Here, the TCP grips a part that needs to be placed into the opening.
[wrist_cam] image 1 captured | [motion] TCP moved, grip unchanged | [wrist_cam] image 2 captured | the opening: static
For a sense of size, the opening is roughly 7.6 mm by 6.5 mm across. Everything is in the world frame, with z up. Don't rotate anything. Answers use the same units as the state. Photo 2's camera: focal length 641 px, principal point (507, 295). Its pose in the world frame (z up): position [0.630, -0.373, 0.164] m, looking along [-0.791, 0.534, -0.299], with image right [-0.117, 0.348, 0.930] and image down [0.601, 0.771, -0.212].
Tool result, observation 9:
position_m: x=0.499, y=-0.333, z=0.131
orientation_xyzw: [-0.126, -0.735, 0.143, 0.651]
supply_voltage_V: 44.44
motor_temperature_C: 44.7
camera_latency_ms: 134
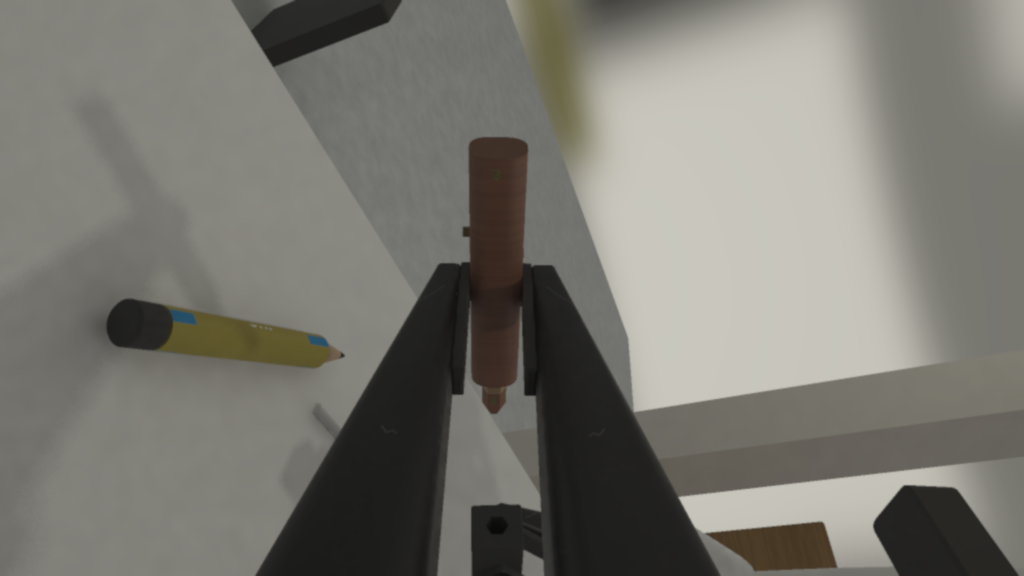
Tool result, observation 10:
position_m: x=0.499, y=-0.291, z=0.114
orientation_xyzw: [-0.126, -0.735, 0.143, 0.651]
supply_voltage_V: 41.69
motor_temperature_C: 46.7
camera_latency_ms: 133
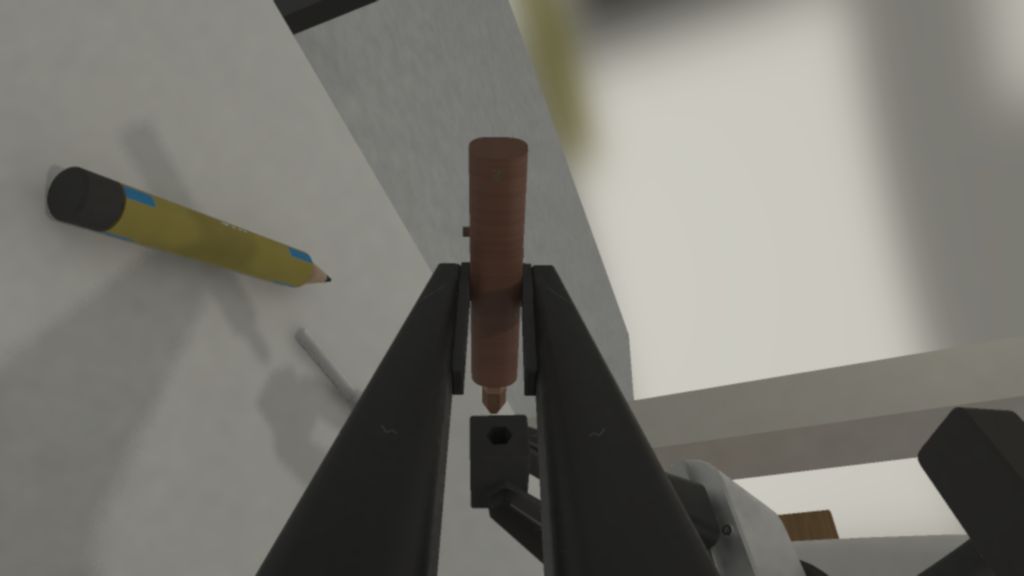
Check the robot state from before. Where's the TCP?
x=0.499, y=-0.291, z=0.114
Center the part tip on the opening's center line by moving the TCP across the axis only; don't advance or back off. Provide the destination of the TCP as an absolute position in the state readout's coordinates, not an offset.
x=0.503, y=-0.290, z=0.116
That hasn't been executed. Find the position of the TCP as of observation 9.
x=0.499, y=-0.333, z=0.131
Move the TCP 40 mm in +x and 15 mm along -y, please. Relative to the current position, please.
x=0.040, y=-0.015, z=0.000
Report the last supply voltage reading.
41.69 V
